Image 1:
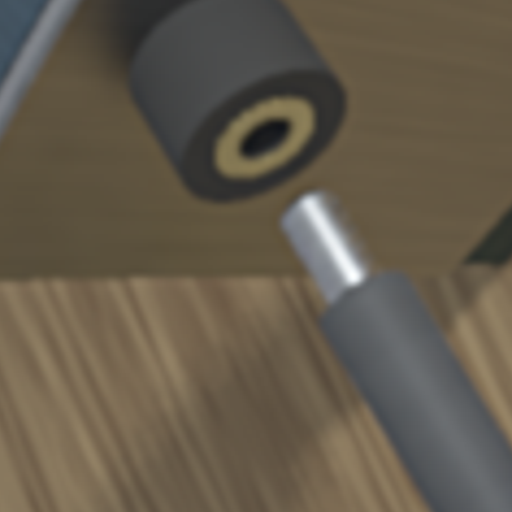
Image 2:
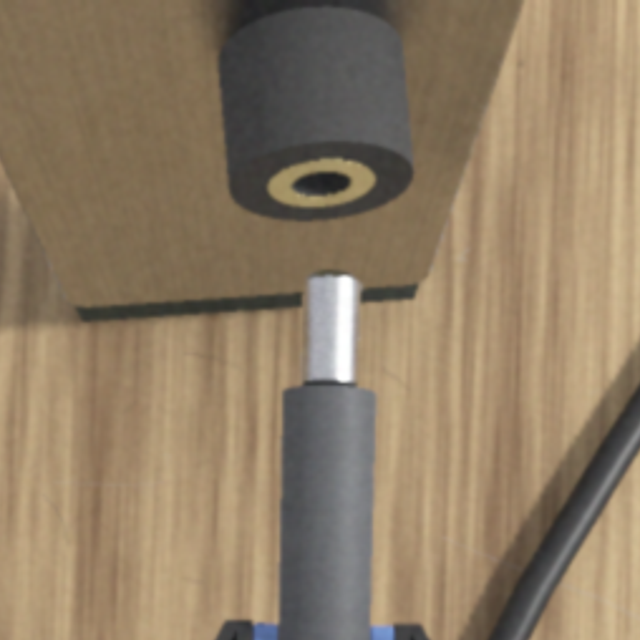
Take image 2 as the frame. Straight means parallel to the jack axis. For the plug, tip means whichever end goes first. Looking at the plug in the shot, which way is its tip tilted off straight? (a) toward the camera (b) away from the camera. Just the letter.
a
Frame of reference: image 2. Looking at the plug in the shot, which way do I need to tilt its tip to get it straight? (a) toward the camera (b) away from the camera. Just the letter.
b
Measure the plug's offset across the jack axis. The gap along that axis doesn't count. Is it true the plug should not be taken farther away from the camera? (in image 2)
No
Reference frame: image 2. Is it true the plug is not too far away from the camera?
Yes
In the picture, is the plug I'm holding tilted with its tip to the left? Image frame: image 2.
No
